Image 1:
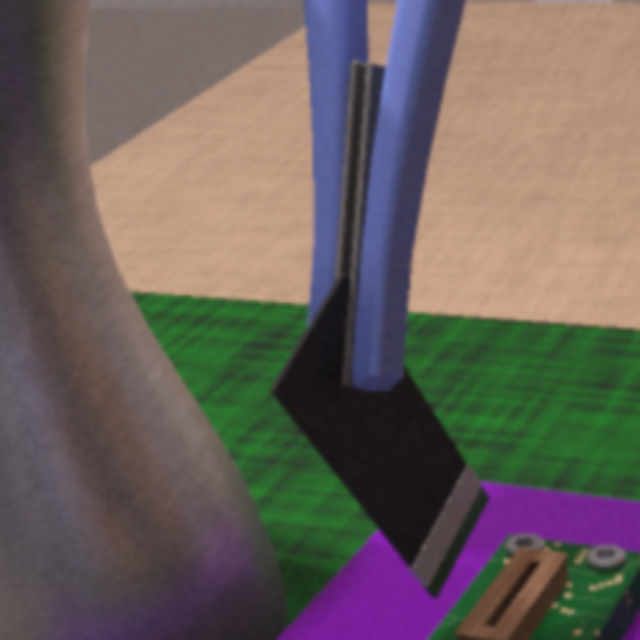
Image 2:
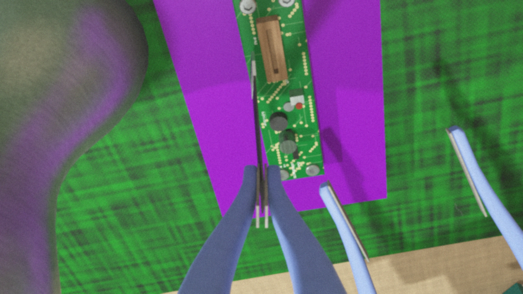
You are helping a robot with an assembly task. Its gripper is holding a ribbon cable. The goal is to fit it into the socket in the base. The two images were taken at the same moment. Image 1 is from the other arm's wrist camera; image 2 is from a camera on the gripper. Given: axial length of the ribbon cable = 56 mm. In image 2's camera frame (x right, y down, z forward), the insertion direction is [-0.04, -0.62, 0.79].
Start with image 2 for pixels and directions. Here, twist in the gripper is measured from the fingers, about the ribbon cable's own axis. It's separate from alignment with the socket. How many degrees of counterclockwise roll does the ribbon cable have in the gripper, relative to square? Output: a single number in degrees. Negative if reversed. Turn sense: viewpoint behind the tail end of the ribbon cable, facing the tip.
-2

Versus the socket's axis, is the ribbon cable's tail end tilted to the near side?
No

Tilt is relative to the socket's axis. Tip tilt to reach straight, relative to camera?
31° away from the camera.

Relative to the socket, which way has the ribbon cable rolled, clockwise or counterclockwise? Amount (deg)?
10 deg clockwise

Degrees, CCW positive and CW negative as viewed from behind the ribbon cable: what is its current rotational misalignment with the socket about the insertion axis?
-10°

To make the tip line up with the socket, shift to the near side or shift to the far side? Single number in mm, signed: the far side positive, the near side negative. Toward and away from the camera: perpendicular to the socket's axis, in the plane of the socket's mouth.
-1

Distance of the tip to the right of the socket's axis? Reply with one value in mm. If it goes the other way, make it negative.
-8
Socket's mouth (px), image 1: [513, 591]
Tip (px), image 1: [461, 547]
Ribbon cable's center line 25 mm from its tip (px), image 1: [400, 462]
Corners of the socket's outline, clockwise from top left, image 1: [531, 559], [541, 561], [494, 626], [483, 624]
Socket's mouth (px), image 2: [272, 52]
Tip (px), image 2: [252, 64]
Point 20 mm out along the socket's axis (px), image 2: [275, 79]
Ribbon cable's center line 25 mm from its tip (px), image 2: [256, 124]
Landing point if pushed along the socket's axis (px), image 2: [251, 55]
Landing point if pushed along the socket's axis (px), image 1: [465, 583]
